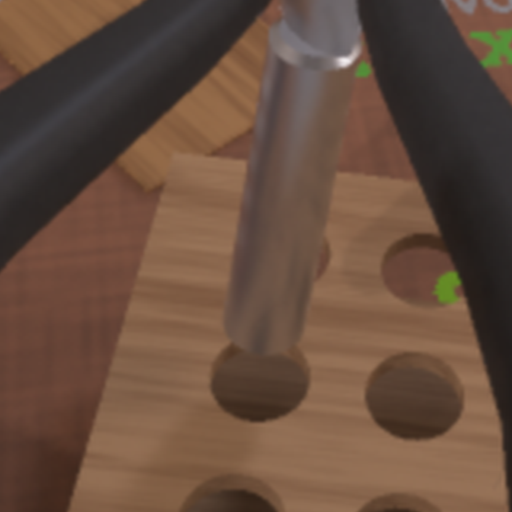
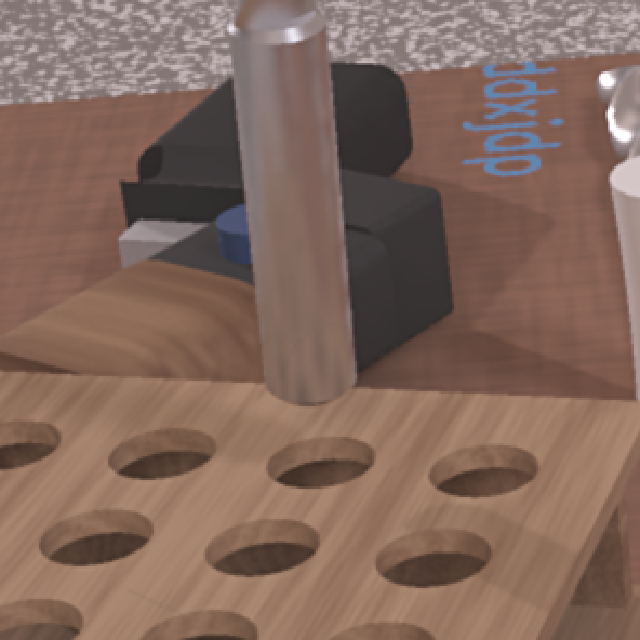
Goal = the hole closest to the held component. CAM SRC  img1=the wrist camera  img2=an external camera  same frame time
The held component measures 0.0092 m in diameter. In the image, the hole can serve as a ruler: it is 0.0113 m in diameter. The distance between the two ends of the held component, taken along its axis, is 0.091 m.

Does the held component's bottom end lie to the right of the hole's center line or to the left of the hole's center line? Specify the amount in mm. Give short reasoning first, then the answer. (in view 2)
Leading end at [311, 387], hole at [321, 462]
Gap along the axis ≈ 8.6 mm
Pushed straight in, it lands at [322, 461]
Its miss has a component of 1.1 px right
Scale that way ≈ 9.81 px/mm
Offset = 1.1 / 9.81 = 0.1 mm
=> right, 0.1 mm

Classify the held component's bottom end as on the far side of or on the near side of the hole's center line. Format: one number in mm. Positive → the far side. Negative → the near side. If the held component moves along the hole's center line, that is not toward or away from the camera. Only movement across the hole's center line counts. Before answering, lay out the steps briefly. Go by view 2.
View 2: leading end at [311, 387], hole at [321, 462]
View 1: leading end at [263, 326], hole at [260, 377]
Let g be the gap along the axis, d the offset away from view 2's camera, and s the offset to the right in view 2
s ≈ 0.1 mm
In view 2 it looks 7.6 mm out along the axis: 0.89 g + 0.46 d = 7.6
In view 1 it looks -0.1 mm across the axis (right is positive): -0.96 d - 0.29 s = -0.1
Solving: g = 8.5 mm, d = 0.1 mm
=> 0.1

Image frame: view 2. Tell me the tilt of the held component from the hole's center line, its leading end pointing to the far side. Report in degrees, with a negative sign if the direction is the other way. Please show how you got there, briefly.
Leading end at [311, 387]
30 mm back along its center line: [286, 119]
If it were straight, that would be at [271, 109]
The difference has a component of 10.2 px to the near side
At about 3.72 px/mm, that's 10.2 / 3.72 = 2.7 mm
Its top leans asin(2.7 / 30) = 5° that way, so its leading end points to the far side
=> 5

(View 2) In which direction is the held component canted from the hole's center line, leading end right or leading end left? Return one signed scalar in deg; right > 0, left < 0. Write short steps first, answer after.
Leading end at [311, 387]
30 mm back along its center line: [286, 119]
If it were straight, that would be at [271, 109]
The difference has a component of 12.5 px right
At about 10.53 px/mm, that's 12.5 / 10.53 = 1.2 mm
Its top leans asin(1.2 / 30) = 2° that way, so its leading end points left
=> -2

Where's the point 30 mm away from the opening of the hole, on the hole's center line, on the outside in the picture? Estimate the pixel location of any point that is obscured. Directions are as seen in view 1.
[273, 189]

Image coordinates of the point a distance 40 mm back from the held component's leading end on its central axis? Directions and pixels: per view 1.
[315, 38]

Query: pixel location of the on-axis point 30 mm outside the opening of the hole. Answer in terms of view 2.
[282, 192]

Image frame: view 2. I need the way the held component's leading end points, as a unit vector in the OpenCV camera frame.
[0.01, 0.83, 0.56]

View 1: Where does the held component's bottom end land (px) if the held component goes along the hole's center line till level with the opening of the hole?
[259, 376]

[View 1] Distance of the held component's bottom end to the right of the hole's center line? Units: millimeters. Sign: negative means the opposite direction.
-0.1
